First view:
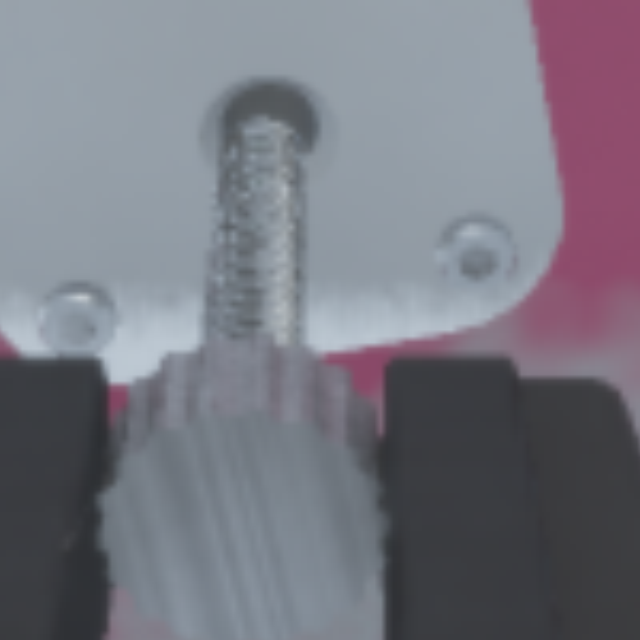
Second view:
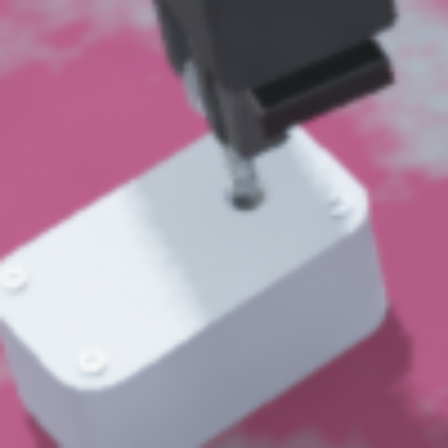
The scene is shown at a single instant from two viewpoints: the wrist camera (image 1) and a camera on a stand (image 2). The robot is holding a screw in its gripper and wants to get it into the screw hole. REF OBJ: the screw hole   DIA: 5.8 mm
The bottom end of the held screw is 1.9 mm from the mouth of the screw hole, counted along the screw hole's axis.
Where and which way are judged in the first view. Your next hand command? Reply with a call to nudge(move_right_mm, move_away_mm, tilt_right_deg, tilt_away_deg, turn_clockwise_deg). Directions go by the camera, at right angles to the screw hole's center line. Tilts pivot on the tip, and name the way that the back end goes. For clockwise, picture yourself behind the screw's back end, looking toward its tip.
nudge(0.3, 0.1, 0, 0, 0)
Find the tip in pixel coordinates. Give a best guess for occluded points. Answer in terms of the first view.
(262, 154)
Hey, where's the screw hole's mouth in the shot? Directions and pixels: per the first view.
(269, 138)
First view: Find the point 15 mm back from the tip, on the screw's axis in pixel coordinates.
(253, 324)
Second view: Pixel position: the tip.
(246, 188)
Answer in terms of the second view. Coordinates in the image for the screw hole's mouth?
(247, 194)
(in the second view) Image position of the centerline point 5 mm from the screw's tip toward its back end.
(241, 168)
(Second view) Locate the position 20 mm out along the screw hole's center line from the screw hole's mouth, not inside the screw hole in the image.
(228, 113)
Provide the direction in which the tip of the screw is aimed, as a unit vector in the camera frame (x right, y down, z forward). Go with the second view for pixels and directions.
[0.05, 0.73, 0.68]
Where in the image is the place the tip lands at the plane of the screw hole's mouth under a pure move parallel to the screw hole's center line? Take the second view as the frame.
(248, 195)
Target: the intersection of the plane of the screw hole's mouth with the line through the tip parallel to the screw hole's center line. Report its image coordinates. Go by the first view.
(263, 136)
